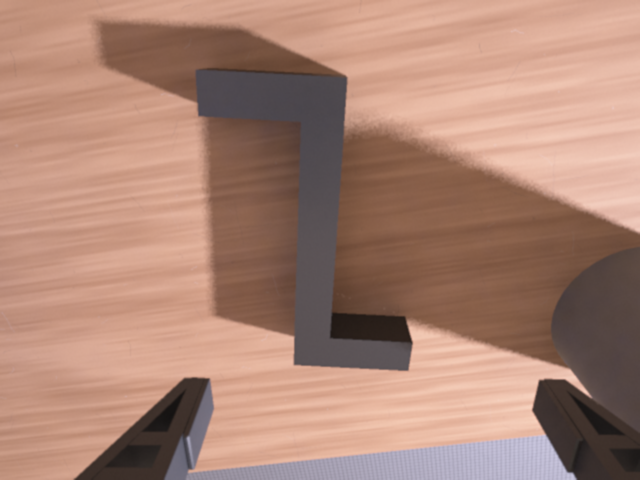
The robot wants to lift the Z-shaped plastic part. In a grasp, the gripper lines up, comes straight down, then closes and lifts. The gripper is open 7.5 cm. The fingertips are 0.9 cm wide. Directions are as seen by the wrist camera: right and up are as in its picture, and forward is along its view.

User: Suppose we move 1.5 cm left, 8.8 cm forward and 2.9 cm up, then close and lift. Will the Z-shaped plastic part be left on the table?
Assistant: Yes

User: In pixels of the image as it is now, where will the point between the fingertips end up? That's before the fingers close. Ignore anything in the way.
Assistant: (312, 256)
